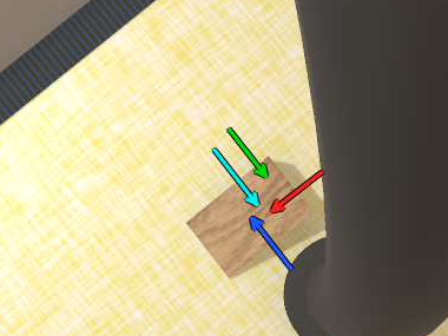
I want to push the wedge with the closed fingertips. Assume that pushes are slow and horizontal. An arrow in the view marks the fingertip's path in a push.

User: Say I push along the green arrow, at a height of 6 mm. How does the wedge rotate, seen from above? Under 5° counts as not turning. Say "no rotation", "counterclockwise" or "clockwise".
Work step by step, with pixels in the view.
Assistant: The push goes from [229, 129] to [265, 175].
In the view, it goes mostly down.
The center of mass is at [259, 209].
The push's line passes right of the center of mass.
Pushing down, right of the center of mass, turns it clockwise.
Answer: clockwise
